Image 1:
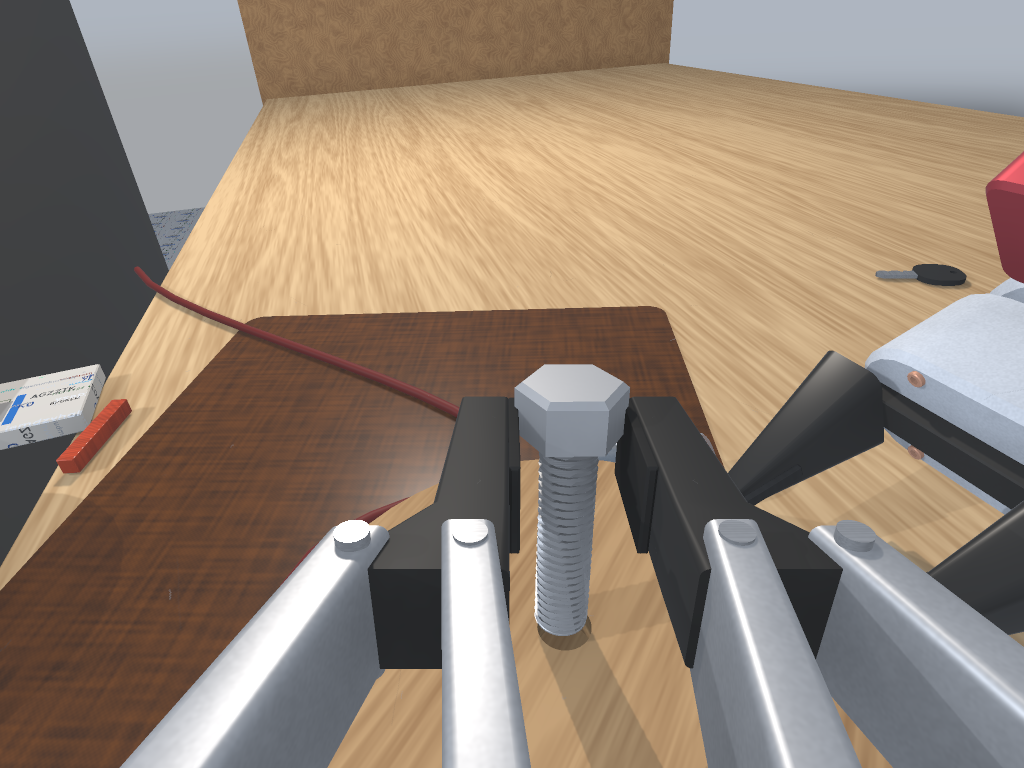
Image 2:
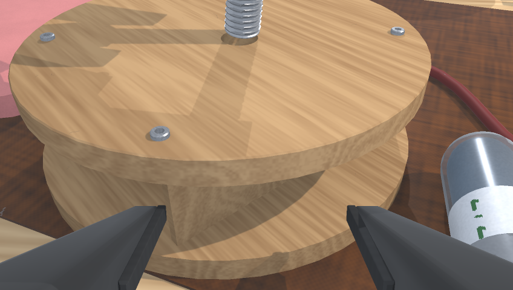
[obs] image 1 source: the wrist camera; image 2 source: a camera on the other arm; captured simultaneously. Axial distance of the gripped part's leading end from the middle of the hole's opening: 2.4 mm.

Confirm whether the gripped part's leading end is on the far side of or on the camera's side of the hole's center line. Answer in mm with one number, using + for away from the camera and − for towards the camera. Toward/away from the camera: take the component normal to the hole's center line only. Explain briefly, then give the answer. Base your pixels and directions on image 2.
Image 2: tip at (242, 30), hole at (239, 37)
Image 1: tip at (560, 616), hole at (564, 626)
Let g be the gap along the axis, d the offset away from image 2's camera, and s the offset to the right in image 2
s ≈ 1.0 mm
In image 2 it looks 2.4 mm out along the axis: 0.92 g + 0.39 d = 2.4
In image 1 it looks -0.8 mm across the axis (right is positive): -0.9 d - 0.44 s = -0.8
Solving: g = 2.4 mm, d = 0.4 mm
Final answer: 0.4

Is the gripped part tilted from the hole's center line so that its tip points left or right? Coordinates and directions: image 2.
left

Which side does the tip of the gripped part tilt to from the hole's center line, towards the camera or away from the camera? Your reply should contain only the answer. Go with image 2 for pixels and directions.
away
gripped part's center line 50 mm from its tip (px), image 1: (570, 423)
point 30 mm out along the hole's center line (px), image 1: (563, 531)
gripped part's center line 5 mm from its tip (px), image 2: (243, 16)
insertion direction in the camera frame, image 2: [0.00, 0.80, 0.60]
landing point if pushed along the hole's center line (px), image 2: (242, 37)
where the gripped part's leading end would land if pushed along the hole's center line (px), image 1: (560, 623)

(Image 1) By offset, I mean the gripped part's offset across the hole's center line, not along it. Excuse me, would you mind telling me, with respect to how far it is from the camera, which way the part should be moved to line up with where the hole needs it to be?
Nearer the camera

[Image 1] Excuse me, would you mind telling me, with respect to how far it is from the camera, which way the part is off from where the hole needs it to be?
Too far from the camera
